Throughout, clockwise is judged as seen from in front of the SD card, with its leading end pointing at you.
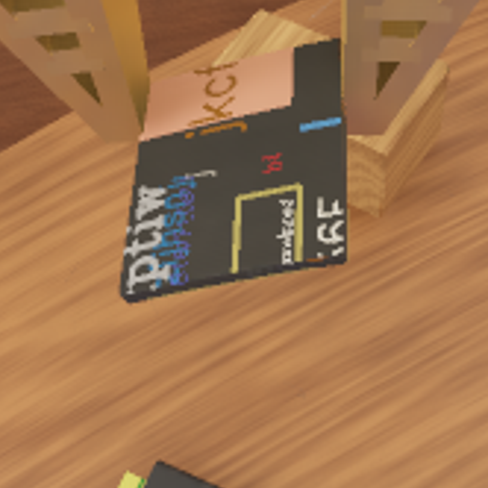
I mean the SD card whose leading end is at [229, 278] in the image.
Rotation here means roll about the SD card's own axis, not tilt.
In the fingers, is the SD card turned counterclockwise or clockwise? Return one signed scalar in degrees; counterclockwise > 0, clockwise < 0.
16
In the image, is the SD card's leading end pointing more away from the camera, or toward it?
toward
